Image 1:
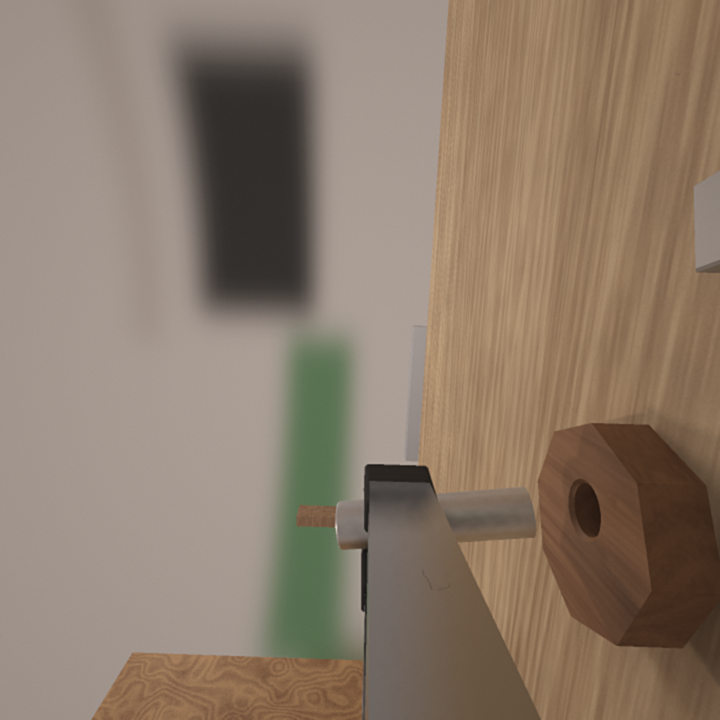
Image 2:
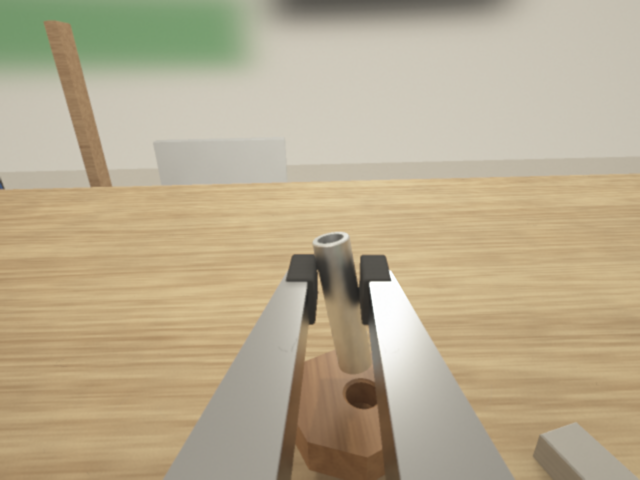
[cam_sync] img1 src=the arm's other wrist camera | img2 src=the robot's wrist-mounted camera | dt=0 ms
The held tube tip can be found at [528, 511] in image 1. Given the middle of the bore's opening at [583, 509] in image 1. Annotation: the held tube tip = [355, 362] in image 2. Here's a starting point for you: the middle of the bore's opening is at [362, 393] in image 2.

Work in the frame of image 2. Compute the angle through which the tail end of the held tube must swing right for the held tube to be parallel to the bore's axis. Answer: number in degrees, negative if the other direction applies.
11

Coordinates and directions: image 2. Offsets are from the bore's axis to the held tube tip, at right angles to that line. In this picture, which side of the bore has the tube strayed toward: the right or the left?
It has strayed toward the left.

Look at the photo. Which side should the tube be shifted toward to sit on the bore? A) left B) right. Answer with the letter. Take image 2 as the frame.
B

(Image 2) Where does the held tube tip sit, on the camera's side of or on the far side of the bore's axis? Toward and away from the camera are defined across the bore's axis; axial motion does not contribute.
far side

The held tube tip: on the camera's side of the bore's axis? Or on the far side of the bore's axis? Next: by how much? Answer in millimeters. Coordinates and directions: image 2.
2.7 mm to the far side

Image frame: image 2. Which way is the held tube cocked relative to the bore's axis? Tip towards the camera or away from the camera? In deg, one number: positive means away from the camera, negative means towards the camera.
-4

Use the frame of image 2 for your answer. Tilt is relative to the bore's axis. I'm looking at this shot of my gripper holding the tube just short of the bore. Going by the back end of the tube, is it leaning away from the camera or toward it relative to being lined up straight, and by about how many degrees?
Away from the camera, 4°
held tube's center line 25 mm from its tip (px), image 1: [443, 517]
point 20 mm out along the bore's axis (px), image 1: [513, 507]
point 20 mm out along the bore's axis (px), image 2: [363, 357]
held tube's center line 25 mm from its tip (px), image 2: [345, 312]
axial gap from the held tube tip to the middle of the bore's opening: 14.2 mm
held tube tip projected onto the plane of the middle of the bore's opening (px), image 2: [354, 387]
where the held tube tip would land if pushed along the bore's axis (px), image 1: [576, 513]

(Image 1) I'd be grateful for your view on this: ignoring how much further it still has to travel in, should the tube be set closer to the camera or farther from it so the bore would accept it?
closer

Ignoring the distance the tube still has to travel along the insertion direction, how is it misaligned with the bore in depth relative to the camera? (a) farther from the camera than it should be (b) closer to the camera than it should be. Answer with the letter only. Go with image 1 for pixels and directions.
a
